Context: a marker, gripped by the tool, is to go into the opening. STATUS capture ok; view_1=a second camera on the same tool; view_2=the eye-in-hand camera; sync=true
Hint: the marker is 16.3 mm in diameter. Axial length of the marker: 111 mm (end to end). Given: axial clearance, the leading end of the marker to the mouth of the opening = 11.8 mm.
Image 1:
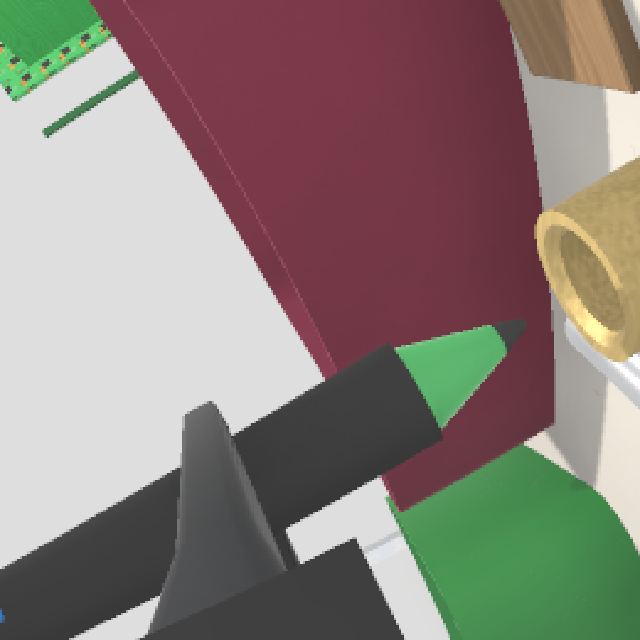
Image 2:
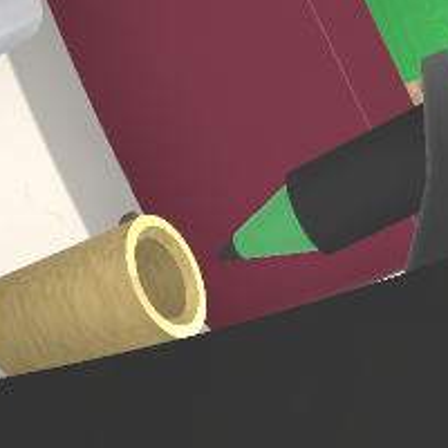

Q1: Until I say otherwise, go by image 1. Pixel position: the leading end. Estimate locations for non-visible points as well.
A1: [524, 322]
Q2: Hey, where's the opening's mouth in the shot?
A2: [583, 287]
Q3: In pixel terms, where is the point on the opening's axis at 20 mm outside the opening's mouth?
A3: [479, 349]
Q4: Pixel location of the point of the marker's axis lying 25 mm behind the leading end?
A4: [385, 408]
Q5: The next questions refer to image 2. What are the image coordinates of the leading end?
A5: [219, 256]
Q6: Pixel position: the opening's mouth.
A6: [168, 275]
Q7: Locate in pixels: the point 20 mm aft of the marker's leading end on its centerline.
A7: [311, 212]
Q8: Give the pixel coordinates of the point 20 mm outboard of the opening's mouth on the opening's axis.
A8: [256, 240]
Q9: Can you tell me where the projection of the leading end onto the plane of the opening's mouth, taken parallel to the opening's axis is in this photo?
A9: [168, 276]
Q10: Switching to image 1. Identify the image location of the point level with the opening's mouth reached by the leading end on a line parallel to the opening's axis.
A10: [583, 286]
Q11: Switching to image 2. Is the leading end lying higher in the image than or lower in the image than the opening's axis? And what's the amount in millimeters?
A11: lower, 0.1 mm
